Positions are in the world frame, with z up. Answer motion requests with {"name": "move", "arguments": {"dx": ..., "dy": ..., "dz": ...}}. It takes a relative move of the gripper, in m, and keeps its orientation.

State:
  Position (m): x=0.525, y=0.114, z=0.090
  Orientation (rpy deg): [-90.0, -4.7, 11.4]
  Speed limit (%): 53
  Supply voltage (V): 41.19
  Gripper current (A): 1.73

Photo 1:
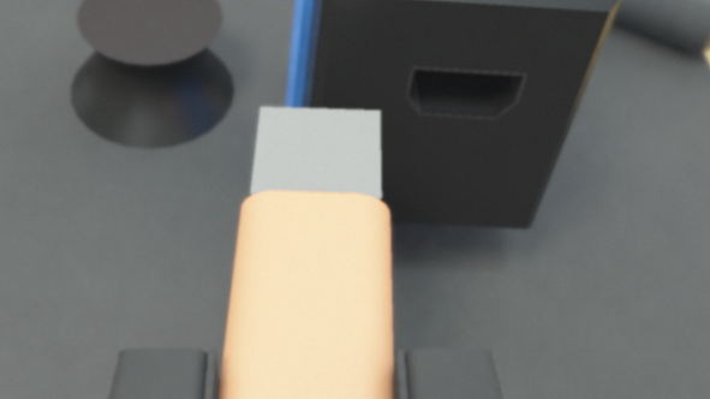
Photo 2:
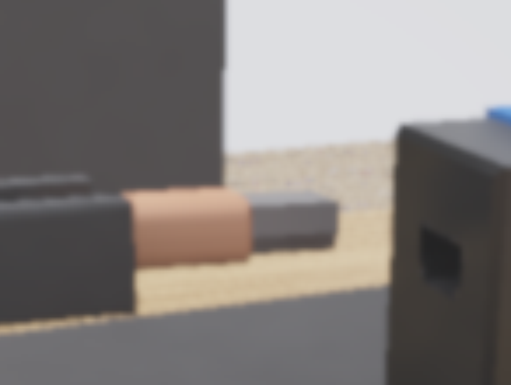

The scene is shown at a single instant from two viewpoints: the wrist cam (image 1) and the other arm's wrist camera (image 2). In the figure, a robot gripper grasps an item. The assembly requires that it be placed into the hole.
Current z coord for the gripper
0.090 m

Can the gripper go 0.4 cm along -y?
{"name": "move", "arguments": {"dx": 0.000, "dy": -0.004, "dz": 0.000}}
